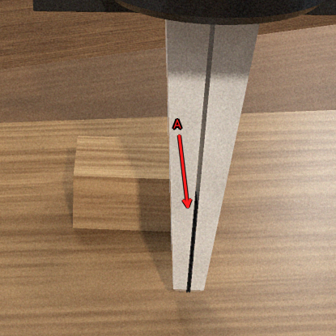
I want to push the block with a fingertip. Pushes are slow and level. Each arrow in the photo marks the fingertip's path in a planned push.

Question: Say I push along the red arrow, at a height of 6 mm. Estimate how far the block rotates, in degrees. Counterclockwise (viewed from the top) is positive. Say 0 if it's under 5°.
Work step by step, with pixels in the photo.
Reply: The push goes from (179, 135) to (187, 206).
In the photo, it goes mostly down.
The center of mass is at (132, 182). Projected to the push's height, it's at (131, 194).
The push's line passes right of the center of mass.
Pushing down, right of the center of mass, turns it clockwise.
Answer: -47
